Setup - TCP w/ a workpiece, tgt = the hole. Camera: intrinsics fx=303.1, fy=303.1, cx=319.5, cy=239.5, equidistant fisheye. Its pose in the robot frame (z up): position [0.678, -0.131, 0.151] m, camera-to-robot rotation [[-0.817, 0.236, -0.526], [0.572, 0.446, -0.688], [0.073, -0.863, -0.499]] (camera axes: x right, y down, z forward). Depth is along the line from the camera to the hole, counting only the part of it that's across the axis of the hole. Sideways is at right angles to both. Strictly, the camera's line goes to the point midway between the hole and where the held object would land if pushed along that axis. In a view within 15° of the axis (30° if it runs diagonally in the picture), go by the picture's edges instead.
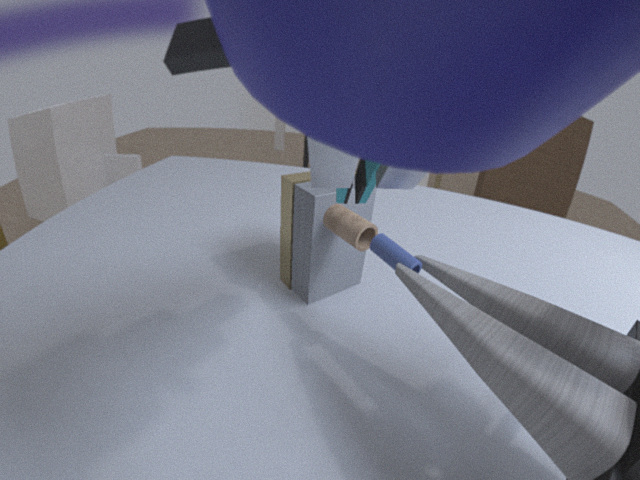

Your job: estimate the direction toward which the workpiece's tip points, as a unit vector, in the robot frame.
[-0.04, -1.00, 0.06]
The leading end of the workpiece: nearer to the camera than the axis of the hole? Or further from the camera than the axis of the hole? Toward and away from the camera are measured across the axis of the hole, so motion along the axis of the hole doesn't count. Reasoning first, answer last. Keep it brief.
Tip at (377, 242), hole at (367, 238)
Gap along the axis ≈ 9.3 mm
Pushed straight in, it lands at (366, 234)
Its miss has a component of 2.3 px nearer to the camera
Scale that way ≈ 1.06 px/mm
Offset = 2.3 / 1.06 = 2.2 mm
=> Nearer
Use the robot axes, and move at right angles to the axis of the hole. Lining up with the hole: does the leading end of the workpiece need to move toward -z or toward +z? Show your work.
Move toward the bottom of the picture ≈ 1.2 mm, along [0.59, 0.00, -0.81]
Move further from the camera ≈ 2.2 mm, along [-0.81, 0.00, -0.59]
z: 1.2 × -0.81 + 2.2 × -0.59 = -2.3 mm
=> -z
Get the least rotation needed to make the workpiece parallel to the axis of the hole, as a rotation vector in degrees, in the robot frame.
[4, 0, 2]
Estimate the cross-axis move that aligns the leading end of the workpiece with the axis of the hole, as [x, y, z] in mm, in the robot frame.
[-1.1, 0.0, -2.3]
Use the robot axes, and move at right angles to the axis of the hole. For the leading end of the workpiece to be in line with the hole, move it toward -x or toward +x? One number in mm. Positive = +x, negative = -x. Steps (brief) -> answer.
Move toward the bottom of the picture ≈ 1.2 mm, along [0.59, 0.00, -0.81]
Move further from the camera ≈ 2.2 mm, along [-0.81, 0.00, -0.59]
x: 1.2 × 0.59 + 2.2 × -0.81 = -1.1 mm
=> -1.1
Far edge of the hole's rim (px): (372, 241)
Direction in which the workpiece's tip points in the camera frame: [-0.53, -0.51, 0.68]
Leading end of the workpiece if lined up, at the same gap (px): (378, 245)
